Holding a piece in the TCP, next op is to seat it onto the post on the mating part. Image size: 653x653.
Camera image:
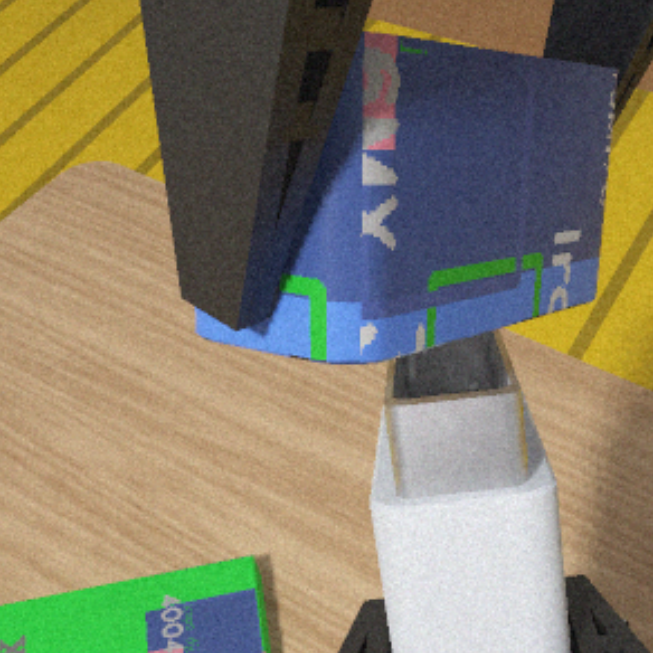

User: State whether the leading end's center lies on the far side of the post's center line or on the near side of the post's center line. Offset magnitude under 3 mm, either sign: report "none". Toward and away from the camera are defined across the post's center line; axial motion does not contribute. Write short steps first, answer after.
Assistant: Leading end at (422, 313), post at (447, 354)
Gap along the axis ≈ 8.6 mm
Pushed straight on, it lands at (432, 392)
Its miss has a component of 35.2 px to the near side
Scale that way ≈ 1.88 px/mm
Offset = 35.2 / 1.88 = 18.7 mm
So: near side
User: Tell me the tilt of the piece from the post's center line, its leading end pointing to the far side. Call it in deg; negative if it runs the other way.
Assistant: 1
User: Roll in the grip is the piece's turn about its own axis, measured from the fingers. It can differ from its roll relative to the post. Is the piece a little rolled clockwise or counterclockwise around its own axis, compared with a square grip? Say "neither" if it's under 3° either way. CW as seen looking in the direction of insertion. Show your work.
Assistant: Across its leading end, its midline runs from (345, 300) to (506, 327)
Square in the fingers, that would run from (344, 300) to (507, 327)
So it's rolled about 1° clockwise
So: neither
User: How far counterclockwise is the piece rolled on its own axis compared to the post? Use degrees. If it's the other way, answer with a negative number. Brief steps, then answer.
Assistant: Across its leading end, its midline runs from (345, 300) to (506, 327)
Matched to the post, that would run from (326, 308) to (518, 317)
So it's rolled about 33° clockwise
So: -33
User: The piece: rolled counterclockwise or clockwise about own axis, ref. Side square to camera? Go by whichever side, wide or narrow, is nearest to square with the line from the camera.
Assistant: clockwise
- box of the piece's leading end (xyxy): [172, 277, 608, 371]
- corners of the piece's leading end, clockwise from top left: (172, 334), (465, 277), (608, 298), (354, 371)
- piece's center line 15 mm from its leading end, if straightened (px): (404, 165)
